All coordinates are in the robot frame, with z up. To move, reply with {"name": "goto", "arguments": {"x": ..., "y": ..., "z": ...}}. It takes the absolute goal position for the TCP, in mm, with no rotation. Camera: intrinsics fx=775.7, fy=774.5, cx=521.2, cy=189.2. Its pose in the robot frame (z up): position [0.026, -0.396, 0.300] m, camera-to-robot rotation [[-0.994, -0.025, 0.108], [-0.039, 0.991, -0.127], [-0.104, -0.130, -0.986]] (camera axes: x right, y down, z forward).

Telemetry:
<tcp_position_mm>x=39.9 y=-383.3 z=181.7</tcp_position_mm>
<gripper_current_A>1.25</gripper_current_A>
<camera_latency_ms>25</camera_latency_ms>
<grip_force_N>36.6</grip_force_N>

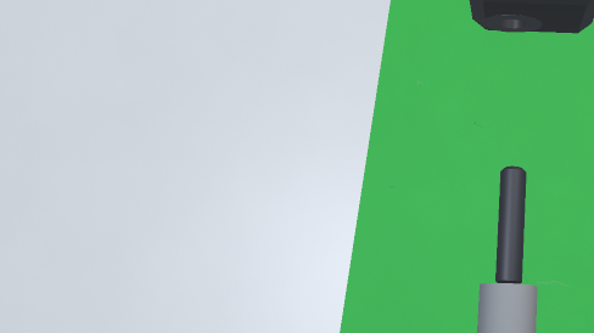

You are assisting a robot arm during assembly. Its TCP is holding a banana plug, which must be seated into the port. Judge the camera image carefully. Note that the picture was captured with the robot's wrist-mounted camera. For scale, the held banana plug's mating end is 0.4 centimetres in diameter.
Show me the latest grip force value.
36.6 N
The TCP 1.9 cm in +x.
{"name": "goto", "arguments": {"x": 58.9, "y": -383.3, "z": 181.7}}
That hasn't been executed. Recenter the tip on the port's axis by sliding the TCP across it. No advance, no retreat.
{"name": "goto", "arguments": {"x": 41.0, "y": -383.3, "z": 181.1}}
